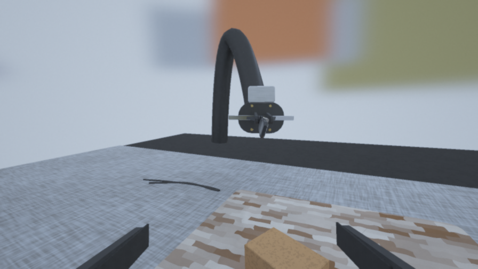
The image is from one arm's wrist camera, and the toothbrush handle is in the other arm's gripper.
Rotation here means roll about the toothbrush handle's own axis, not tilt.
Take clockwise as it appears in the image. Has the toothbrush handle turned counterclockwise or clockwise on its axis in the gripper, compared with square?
clockwise
